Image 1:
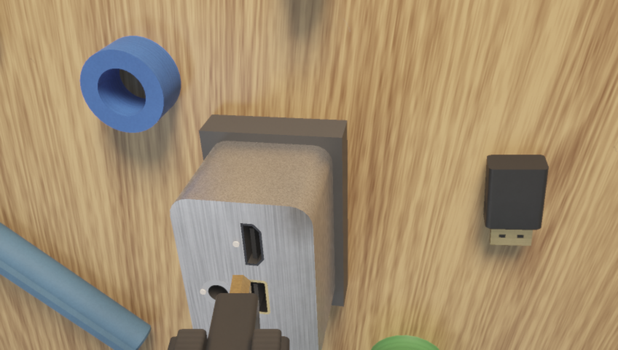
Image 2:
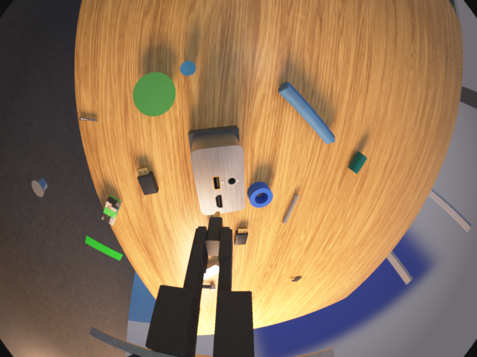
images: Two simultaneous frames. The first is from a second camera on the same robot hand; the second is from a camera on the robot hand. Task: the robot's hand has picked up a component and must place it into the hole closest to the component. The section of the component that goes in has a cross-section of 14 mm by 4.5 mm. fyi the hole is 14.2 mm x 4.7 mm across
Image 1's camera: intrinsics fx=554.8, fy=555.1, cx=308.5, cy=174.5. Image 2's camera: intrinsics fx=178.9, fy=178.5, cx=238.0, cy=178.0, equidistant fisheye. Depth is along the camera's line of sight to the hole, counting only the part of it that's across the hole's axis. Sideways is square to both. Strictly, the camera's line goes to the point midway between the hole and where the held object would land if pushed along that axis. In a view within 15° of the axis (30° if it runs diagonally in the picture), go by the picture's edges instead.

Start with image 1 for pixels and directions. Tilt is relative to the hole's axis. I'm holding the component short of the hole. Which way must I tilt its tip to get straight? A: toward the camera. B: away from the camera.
A
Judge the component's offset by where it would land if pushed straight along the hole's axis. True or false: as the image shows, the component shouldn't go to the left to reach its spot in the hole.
False
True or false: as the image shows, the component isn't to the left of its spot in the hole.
True
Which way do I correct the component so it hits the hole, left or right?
left
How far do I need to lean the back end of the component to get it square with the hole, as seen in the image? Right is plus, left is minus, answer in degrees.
-10°
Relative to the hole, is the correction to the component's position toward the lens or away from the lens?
Away from the lens
